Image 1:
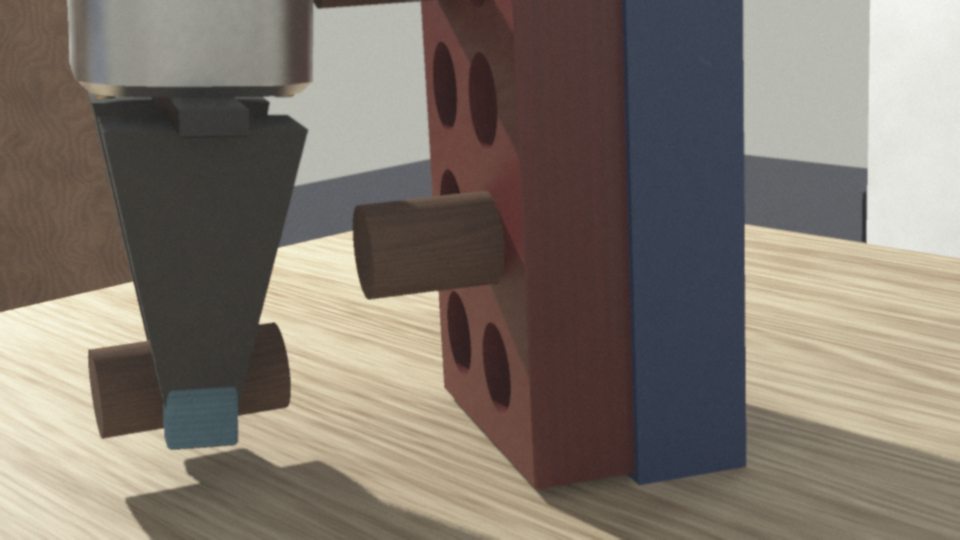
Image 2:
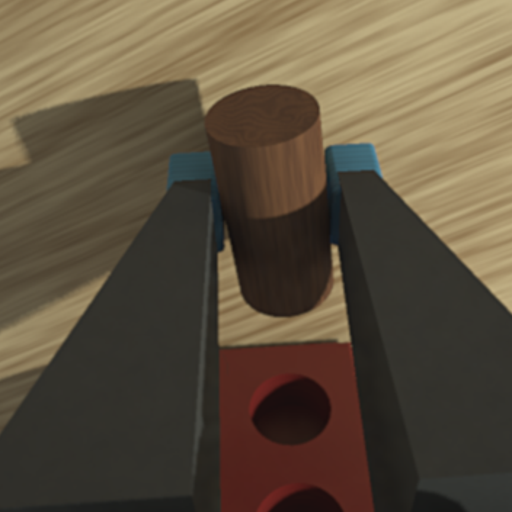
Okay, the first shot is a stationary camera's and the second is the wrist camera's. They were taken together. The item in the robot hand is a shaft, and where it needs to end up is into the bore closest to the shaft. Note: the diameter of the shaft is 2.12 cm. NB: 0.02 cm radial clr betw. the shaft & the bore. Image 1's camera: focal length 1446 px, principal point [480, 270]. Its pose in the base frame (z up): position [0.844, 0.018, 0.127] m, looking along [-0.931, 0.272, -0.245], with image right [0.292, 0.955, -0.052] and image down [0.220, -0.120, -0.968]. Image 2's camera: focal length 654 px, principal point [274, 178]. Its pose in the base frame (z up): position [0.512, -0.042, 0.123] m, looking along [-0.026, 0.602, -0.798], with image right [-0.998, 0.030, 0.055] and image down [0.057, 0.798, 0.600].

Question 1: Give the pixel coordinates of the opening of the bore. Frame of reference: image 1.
[458, 333]
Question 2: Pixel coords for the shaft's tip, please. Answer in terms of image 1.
[279, 364]
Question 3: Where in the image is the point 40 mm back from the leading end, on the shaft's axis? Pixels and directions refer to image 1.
[112, 391]
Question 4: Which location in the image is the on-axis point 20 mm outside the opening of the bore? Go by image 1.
[381, 343]
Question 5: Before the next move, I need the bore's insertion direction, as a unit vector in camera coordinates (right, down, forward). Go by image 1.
[0.95, -0.12, 0.27]
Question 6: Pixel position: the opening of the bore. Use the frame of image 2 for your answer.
[290, 407]
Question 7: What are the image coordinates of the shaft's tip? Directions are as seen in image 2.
[286, 280]
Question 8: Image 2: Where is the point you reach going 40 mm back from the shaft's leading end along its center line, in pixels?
[264, 132]
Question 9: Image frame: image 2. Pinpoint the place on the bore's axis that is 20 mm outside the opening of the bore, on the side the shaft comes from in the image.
[289, 359]
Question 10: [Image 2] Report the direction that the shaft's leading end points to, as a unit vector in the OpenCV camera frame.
[0.11, 0.79, 0.61]
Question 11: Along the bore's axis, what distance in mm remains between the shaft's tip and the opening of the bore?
46 mm
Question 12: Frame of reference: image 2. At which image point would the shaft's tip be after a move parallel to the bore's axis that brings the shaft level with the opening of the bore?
[289, 401]
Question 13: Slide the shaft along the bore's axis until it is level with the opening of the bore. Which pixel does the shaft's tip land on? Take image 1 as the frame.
[459, 340]
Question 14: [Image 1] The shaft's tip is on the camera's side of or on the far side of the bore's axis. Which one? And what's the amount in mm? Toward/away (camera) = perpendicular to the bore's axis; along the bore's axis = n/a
Far side, 1 mm
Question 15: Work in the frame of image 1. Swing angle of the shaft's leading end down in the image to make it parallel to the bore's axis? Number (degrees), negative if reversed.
+1.1
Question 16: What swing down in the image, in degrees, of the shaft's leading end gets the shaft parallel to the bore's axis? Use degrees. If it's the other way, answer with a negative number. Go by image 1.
+1.1
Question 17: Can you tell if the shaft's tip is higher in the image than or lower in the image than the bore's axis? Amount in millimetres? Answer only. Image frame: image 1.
Lower, 2 mm
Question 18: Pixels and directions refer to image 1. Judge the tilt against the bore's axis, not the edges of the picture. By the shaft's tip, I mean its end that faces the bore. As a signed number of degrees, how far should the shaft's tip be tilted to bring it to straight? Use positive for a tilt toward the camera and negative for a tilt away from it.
+4.7°
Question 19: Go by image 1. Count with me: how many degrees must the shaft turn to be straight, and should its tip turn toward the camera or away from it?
4.7 degrees, toward the camera.
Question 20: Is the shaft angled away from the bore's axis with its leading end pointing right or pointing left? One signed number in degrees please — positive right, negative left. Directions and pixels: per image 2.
+4.8
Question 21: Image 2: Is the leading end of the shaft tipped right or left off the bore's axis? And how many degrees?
Right, 4.8°
